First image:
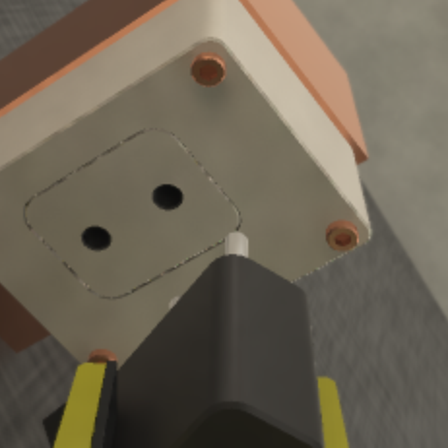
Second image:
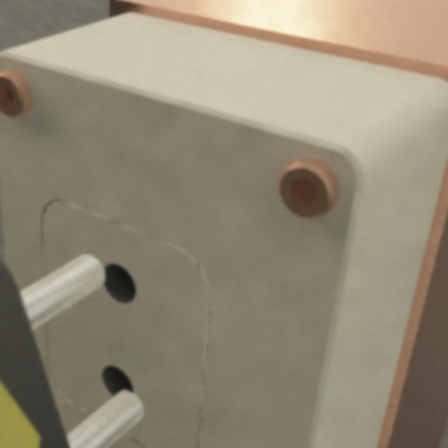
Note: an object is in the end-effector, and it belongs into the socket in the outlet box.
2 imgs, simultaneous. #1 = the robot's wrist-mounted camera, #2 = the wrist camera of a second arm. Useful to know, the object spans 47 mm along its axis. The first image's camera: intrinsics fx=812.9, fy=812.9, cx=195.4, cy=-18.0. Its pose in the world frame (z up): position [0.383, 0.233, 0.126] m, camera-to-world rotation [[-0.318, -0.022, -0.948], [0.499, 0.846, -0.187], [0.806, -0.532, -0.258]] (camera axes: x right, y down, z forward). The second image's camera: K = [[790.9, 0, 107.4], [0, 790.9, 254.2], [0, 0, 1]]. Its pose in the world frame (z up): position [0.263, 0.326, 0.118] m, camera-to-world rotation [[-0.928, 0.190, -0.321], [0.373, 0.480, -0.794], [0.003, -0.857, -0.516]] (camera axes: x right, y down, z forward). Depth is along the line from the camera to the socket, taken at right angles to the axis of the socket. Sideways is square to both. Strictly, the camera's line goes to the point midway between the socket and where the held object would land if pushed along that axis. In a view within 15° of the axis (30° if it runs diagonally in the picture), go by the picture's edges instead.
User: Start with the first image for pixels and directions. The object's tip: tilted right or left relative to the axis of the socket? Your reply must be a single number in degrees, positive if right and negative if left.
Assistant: 0
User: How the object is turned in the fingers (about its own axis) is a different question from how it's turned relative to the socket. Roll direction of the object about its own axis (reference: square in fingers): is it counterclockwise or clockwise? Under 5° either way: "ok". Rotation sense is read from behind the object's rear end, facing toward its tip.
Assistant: Clockwise
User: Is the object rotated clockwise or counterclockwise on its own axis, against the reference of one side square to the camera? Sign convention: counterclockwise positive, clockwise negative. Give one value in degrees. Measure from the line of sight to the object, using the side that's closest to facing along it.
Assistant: -32
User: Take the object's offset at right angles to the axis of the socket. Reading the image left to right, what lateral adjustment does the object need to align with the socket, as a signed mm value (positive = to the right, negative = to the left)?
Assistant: -16.6 mm
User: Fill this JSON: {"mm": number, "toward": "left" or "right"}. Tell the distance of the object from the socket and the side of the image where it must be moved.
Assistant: {"mm": 16.6, "toward": "left"}
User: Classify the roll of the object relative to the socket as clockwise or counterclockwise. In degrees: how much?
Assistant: Counterclockwise, 20°
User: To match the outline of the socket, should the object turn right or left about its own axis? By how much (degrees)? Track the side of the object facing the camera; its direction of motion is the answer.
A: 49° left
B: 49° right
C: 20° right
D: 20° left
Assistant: C
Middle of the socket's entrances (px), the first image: [131, 218]
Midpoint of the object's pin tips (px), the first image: [208, 271]
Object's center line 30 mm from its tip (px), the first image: [201, 405]
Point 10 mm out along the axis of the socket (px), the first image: [125, 250]
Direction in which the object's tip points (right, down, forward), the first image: [0.05, -0.38, 0.93]
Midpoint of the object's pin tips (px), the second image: [114, 338]
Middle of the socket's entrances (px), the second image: [118, 335]
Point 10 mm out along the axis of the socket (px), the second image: [74, 367]
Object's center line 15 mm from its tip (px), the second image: [29, 399]
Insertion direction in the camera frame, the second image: [0.65, -0.39, 0.66]
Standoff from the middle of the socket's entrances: 13.9 mm
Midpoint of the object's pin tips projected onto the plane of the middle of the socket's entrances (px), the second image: [178, 291]
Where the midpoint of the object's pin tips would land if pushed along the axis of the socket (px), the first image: [210, 224]
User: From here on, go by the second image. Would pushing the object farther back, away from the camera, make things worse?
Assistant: No
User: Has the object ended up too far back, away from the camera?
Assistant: No
